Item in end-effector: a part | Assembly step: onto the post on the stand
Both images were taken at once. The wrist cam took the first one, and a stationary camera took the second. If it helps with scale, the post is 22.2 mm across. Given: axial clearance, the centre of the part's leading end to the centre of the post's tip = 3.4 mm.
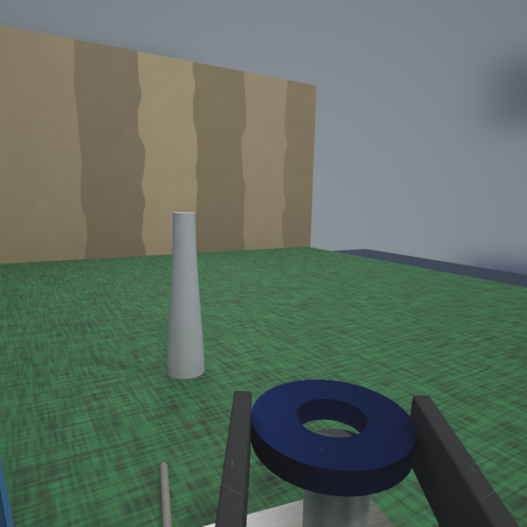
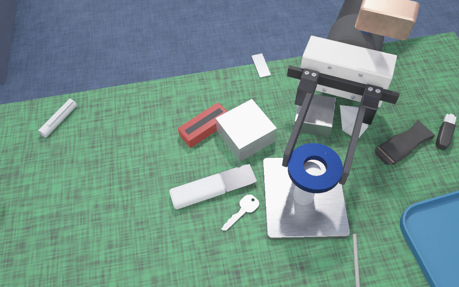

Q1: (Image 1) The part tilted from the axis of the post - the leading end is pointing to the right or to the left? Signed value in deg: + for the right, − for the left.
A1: -1
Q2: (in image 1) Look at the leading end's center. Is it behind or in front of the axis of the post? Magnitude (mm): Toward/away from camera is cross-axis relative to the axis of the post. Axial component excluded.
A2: In front, 1.6 mm
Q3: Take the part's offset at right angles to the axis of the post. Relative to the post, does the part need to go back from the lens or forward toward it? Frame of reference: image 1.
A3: Back from the lens, 1.6 mm.
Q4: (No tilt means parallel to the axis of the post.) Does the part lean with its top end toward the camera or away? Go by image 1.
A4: toward
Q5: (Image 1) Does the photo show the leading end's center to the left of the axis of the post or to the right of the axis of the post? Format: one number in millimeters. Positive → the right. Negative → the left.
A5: -3.1
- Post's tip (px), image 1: (339, 446)
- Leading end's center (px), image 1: (329, 438)
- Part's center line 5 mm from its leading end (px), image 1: (330, 425)
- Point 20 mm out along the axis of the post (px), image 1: (342, 390)
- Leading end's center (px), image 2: (314, 169)
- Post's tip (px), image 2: (310, 171)
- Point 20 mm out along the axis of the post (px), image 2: (312, 161)
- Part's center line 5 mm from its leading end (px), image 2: (314, 167)
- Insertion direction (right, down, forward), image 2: [0.04, 0.53, 0.84]
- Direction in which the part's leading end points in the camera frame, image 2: [0.04, 0.56, 0.83]
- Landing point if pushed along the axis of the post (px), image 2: (313, 171)
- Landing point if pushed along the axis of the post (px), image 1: (329, 448)
